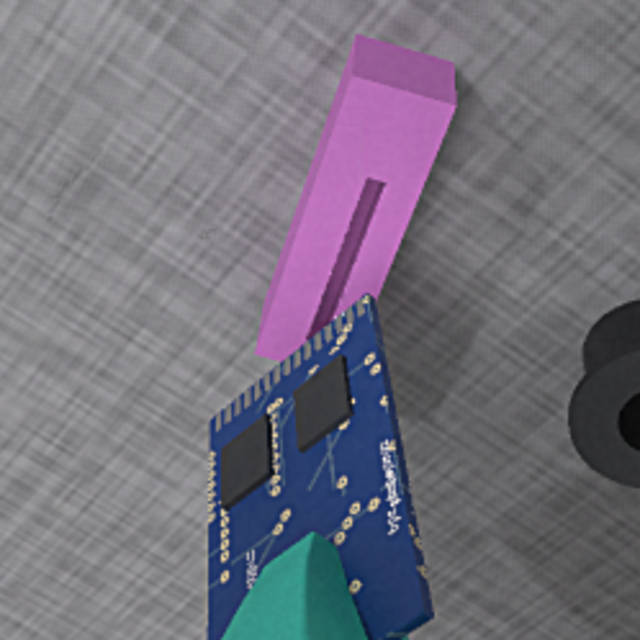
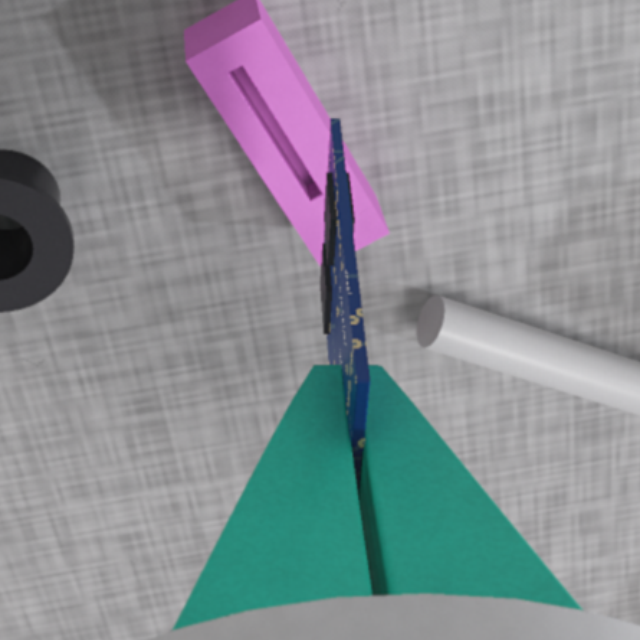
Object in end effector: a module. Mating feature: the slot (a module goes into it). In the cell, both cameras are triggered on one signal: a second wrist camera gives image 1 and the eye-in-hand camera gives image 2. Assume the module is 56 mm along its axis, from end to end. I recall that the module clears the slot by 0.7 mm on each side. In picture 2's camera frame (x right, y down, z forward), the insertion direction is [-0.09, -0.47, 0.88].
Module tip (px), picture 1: [289, 360]
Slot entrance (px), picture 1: [344, 265]
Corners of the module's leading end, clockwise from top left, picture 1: [209, 419], [367, 291], [375, 298], [217, 425]
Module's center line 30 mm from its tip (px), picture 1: [301, 511]
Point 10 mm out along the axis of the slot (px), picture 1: [341, 301]
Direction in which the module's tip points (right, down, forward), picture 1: [0.00, -0.56, 0.83]
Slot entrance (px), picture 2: [277, 136]
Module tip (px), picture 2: [330, 196]
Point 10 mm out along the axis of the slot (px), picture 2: [282, 161]
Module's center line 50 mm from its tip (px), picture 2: [351, 431]
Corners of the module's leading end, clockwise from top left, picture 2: [330, 117], [340, 117], [330, 268], [321, 268]
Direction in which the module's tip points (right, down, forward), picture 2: [0.00, -0.56, 0.83]
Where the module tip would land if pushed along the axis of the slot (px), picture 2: [308, 120]
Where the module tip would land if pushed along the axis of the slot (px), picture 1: [304, 252]
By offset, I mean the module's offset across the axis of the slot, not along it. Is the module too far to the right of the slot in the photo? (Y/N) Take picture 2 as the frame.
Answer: Y
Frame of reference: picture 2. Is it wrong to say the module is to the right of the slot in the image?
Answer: No
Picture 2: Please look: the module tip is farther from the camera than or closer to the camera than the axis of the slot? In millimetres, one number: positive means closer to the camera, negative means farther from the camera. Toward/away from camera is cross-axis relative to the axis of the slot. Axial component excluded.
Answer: +1.6
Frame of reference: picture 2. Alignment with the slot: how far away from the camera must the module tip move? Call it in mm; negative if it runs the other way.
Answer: +1.6
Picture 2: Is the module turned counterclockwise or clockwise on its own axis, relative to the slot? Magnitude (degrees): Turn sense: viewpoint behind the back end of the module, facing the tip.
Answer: Clockwise, 29 degrees
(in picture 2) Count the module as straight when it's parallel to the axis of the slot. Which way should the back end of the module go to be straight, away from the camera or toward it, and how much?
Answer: Toward the camera, 4 degrees.
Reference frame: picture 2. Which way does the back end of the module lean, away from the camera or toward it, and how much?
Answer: Away from the camera, 4 degrees.
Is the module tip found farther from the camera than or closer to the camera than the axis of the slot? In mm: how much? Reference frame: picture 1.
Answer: Closer, 1.6 mm
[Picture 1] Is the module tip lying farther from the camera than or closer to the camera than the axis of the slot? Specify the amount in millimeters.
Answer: Closer, 1.6 mm
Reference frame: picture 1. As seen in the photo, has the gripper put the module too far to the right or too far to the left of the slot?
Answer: It has put it too far to the left.
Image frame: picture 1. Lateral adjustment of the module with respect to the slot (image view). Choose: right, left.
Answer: Right
